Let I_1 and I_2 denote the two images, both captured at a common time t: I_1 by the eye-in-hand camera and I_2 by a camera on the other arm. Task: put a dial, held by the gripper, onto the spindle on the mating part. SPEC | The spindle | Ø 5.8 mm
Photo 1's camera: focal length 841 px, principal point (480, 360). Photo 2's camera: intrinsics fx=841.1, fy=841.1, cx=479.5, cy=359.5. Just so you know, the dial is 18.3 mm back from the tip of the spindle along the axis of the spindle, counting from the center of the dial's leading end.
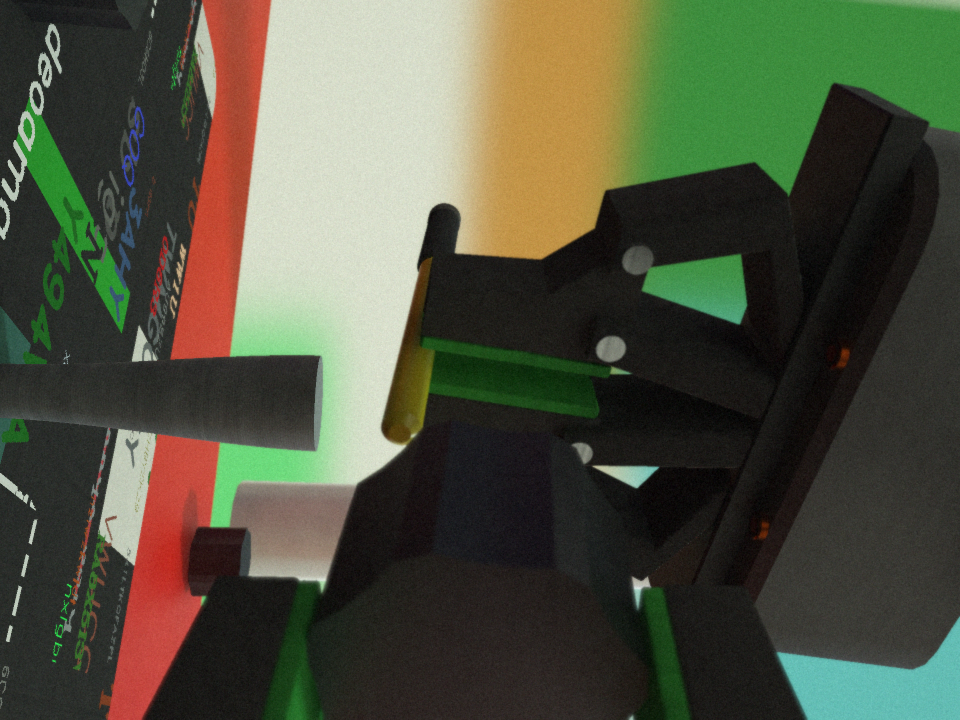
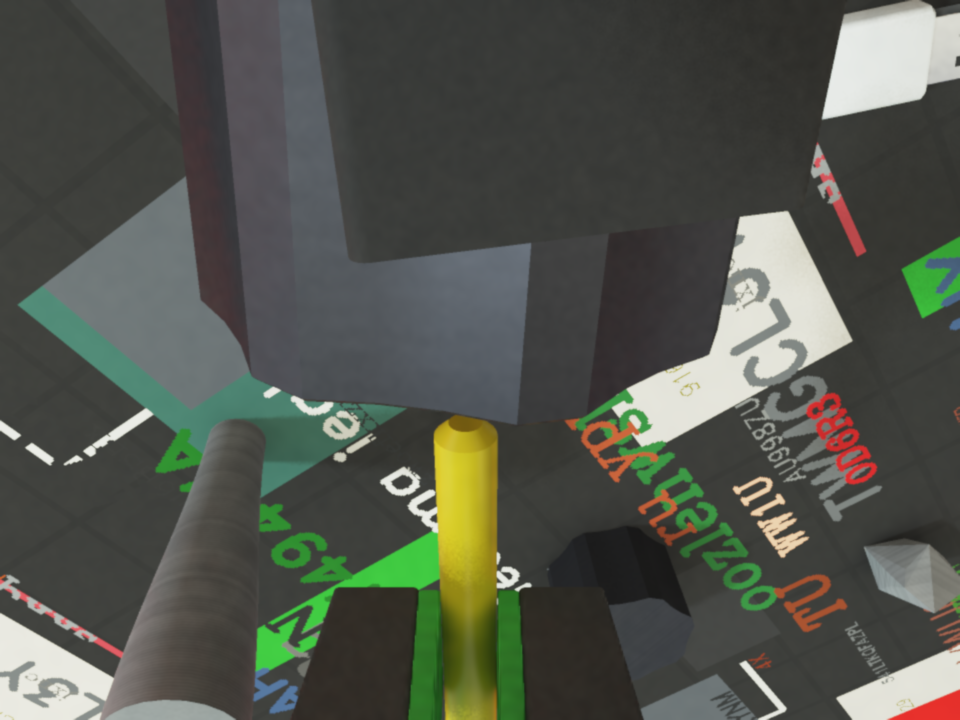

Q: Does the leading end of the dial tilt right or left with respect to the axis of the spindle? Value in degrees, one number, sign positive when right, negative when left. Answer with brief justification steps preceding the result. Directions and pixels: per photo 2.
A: Leading end at (461, 295)
10 mm back along its center line: (467, 145)
If it were straight, that would be at (458, 146)
The difference has a component of 8.8 px right
At about 16.34 px/mm, that's 8.8 / 16.34 = 0.5 mm
Its rear end leans asin(0.5 / 10) = 3° that way, so its leading end points left
So: -3
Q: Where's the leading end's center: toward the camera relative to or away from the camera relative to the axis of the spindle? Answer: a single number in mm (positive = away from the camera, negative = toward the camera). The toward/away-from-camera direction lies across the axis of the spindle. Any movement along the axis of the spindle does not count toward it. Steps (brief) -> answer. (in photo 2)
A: Photo 2: leading end at (461, 295), spindle at (465, 422)
Photo 1: leading end at (484, 535), spindle at (400, 433)
Let g be the gap along the axis, d the offset away from photo 2's camera, and s the offset to the right in photo 2
s ≈ -0.1 mm
In photo 2 it looks 8.5 mm out along the axis: 0.84 g + 0.55 d = 8.5
In photo 1 it looks 12.5 mm across the axis (right is positive): -1.0 d - 0.05 s = 12.5
Solving: g = 18.3 mm, d = -12.5 mm
So: -12.5
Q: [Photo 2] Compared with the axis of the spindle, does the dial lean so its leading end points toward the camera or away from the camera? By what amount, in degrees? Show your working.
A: Leading end at (461, 295)
10 mm back along its center line: (467, 145)
If it were straight, that would be at (458, 146)
The difference has a component of 0.9 px away from the camera
At about 4.32 px/mm, that's 0.9 / 4.32 = 0.2 mm
Its rear end leans asin(0.2 / 10) = 1° that way, so its leading end points toward the camera
So: 1° toward
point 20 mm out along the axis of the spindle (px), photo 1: (380, 528)
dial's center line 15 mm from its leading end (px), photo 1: (478, 624)
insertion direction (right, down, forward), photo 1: [0.03, -0.49, 0.87]
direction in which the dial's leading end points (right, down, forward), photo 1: [0.05, -0.44, 0.90]
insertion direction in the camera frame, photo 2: [0.01, 0.87, 0.49]
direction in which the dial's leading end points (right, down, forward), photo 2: [-0.05, 0.88, 0.47]
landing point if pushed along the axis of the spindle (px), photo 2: (465, 511)
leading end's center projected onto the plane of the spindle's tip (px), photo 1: (488, 448)
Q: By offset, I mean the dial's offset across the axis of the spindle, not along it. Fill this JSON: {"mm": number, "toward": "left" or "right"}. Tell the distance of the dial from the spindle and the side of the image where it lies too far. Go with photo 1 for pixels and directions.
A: {"mm": 12.5, "toward": "right"}
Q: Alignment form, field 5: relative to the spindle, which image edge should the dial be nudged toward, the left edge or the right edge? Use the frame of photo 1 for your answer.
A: Left edge
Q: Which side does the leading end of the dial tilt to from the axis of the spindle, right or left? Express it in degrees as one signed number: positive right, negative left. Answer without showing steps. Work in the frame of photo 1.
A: 1
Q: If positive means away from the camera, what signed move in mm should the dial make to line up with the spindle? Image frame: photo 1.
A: -0.6 mm
